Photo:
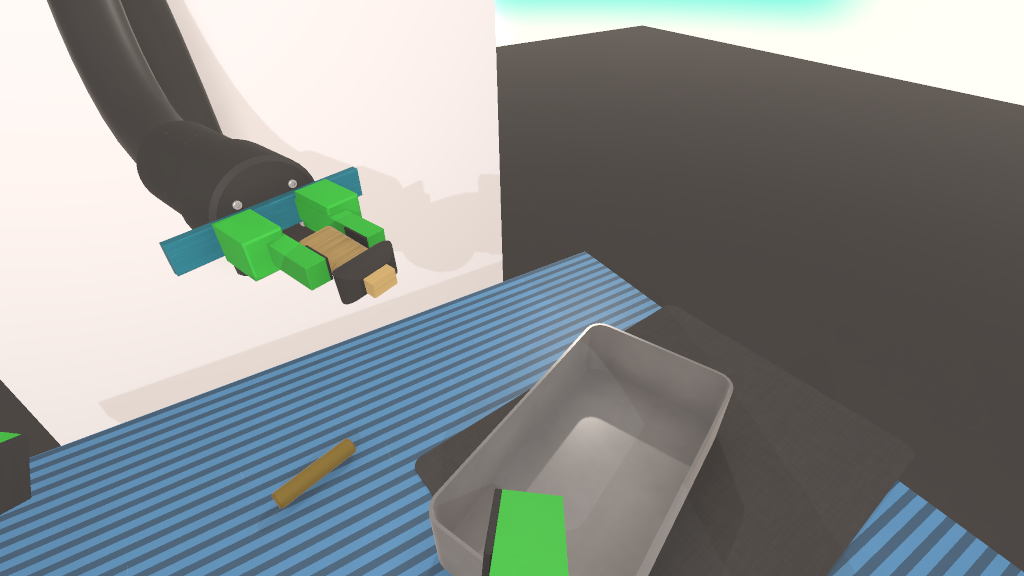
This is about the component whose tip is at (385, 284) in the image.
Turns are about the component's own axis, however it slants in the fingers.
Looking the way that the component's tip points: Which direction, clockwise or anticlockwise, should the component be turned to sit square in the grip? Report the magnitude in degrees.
anticlockwise, 4°
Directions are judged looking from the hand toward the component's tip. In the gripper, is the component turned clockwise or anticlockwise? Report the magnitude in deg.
clockwise, 4°
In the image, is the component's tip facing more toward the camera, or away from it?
toward
